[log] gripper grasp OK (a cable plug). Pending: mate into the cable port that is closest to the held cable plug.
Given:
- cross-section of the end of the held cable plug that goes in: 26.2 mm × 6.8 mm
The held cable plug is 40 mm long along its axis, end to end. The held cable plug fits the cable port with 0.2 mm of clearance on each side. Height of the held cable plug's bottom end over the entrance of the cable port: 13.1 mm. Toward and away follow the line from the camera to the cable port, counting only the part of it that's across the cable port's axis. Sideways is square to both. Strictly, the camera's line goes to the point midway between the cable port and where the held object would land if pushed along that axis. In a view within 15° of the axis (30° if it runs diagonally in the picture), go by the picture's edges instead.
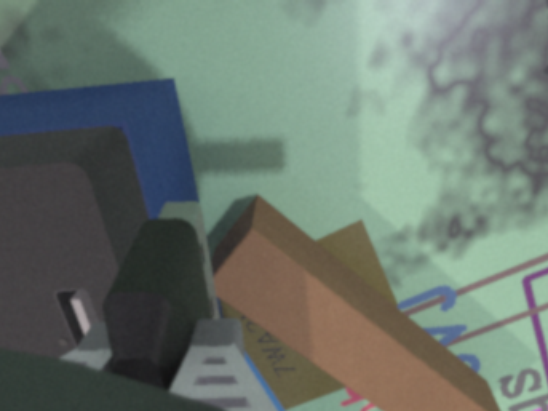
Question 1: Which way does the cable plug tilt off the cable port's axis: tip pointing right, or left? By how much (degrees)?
left, 2 degrees
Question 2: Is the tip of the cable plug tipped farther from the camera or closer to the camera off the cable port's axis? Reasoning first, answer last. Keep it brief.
If it were straight, the cable plug would be seen about 28° from end-on
It's seen about 32° from end-on
Its back end leans 32 - 28 = 4° farther from the camera, so its tip points closer to the camera
=> closer
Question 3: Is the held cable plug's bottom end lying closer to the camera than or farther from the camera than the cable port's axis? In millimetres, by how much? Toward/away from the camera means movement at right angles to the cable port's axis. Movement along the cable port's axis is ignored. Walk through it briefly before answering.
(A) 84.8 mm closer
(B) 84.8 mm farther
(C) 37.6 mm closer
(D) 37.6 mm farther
Tip at (194, 266), cable port at (89, 339)
Gap along the axis ≈ 13.1 mm
Pushed straight in, it lands at (203, 239)
Its miss has a component of 139.5 px closer to the camera
Scale that way ≈ 3.71 px/mm
Offset = 139.5 / 3.71 = 37.6 mm
=> C
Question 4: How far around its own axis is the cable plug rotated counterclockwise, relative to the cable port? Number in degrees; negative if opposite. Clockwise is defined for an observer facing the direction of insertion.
-3
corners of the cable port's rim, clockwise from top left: (54, 291), (85, 289), (119, 381), (92, 383)
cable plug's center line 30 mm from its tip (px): (163, 367)
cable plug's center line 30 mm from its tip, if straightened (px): (163, 355)
